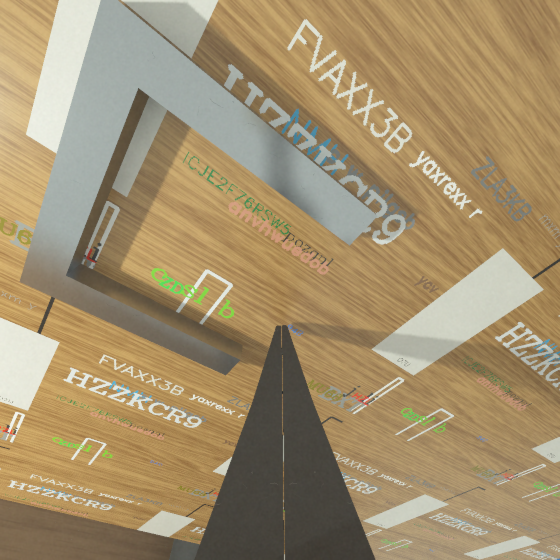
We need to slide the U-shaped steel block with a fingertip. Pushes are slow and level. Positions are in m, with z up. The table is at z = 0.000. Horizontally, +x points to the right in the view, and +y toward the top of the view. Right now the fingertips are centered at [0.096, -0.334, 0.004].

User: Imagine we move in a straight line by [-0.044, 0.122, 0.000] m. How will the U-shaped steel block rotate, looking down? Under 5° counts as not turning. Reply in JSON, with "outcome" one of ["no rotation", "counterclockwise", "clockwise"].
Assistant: {"outcome": "counterclockwise"}

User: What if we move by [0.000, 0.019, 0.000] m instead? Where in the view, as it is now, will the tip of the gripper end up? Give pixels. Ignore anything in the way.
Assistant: [281, 299]
